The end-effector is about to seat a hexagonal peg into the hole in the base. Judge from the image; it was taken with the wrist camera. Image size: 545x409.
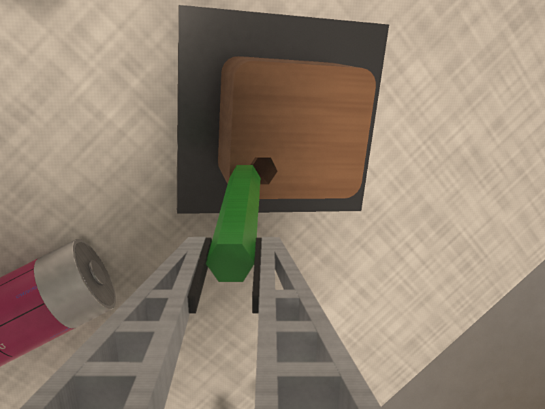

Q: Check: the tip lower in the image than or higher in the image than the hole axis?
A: Lower
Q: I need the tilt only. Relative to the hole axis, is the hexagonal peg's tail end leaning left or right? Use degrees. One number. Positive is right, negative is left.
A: -13.8
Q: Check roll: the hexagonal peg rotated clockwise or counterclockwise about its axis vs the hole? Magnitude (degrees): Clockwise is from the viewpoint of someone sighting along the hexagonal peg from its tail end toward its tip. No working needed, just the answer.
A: Counterclockwise, 4.4°
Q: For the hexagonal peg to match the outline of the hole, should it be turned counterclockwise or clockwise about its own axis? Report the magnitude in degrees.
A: Clockwise, 4.4°
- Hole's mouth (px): [262, 171]
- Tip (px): [244, 177]
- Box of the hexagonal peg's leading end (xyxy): [230, 164, 259, 190]
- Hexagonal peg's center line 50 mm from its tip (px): [235, 230]
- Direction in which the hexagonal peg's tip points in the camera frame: [0.00, -0.35, 0.94]
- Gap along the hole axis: 2.4 mm
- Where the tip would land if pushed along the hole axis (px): [243, 176]
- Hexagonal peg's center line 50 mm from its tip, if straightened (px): [279, 229]
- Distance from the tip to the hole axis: 7.3 mm
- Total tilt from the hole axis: 13.8°
